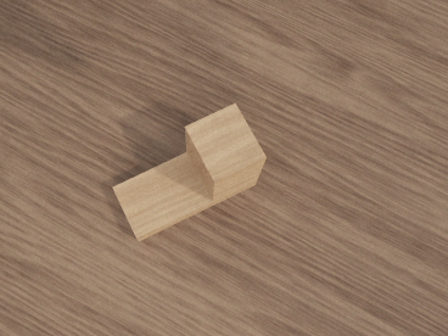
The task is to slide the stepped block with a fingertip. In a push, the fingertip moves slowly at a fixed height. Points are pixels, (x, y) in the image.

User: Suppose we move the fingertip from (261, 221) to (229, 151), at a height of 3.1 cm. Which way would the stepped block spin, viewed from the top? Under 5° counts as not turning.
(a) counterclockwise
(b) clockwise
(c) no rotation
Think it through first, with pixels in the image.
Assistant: In the image, it goes mostly up.
The center of mass is at (205, 169).
The push's line passes right of the center of mass.
Pushing up, right of the center of mass, turns it counterclockwise.
Answer: a
